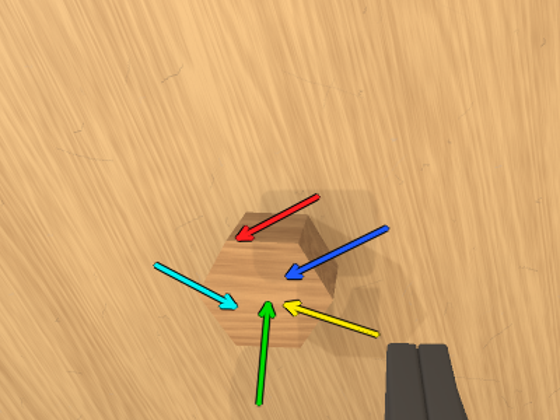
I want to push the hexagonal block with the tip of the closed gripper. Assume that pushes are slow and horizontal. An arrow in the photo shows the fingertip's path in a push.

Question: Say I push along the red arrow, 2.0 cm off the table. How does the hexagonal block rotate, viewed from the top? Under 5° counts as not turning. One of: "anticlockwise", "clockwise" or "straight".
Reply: anticlockwise

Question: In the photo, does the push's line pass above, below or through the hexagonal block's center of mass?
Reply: Above it

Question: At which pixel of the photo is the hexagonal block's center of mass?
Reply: [272, 278]

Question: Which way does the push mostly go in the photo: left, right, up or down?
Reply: left
